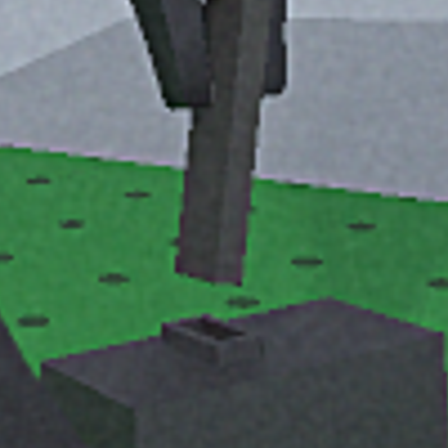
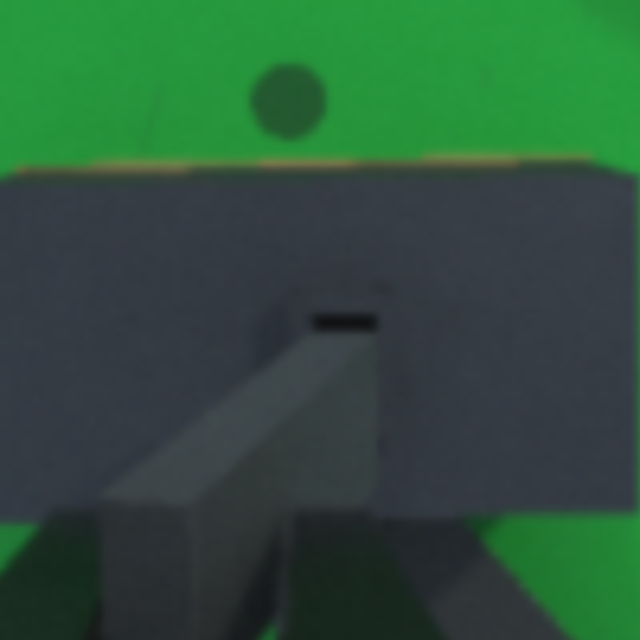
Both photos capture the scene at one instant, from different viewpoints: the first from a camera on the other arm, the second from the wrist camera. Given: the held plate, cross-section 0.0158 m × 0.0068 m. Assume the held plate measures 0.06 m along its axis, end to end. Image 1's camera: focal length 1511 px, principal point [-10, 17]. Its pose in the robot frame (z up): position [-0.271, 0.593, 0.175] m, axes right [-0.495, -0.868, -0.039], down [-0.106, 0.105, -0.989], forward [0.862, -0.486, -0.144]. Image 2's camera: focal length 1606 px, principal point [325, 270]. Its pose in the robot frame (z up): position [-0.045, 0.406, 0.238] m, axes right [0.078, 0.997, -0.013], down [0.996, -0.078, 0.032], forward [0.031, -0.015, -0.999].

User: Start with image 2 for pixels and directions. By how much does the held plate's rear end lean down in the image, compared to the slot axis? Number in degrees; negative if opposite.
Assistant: 2
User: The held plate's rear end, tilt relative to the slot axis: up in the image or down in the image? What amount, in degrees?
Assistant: Down, 2 deg
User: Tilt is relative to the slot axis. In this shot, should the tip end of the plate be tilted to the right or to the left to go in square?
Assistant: It should be tilted to the left.
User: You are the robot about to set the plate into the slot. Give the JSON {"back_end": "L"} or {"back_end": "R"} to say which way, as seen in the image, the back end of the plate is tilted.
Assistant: {"back_end": "L"}
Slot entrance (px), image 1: [211, 329]
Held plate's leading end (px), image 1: [207, 279]
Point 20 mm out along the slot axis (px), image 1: [205, 236]
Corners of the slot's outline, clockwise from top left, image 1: [175, 324], [203, 317], [247, 334], [218, 341]
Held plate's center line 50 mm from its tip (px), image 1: [232, 44]
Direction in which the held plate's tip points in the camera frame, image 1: [-0.11, 0.99, -0.06]
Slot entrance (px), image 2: [345, 387]
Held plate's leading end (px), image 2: [345, 407]
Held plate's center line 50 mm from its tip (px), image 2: [193, 564]
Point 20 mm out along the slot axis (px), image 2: [346, 424]
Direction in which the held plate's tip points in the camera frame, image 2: [0.24, -0.15, 0.96]
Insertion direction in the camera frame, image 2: [0.01, -0.11, 0.99]
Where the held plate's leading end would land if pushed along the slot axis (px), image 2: [345, 388]
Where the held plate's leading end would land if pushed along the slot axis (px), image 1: [210, 328]
